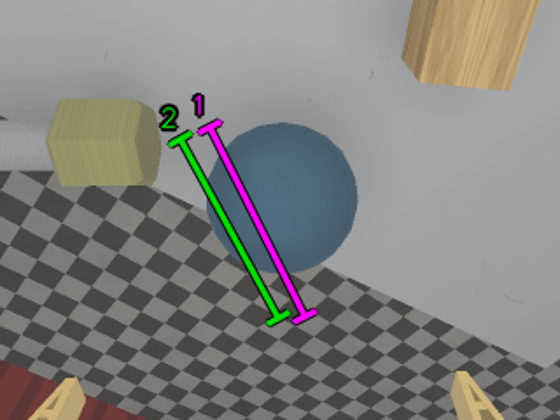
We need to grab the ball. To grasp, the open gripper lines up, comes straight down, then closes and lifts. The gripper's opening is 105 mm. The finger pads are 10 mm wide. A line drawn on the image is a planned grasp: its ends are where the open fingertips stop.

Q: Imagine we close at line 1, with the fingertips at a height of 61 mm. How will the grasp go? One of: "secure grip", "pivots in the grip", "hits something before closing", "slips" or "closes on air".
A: slips
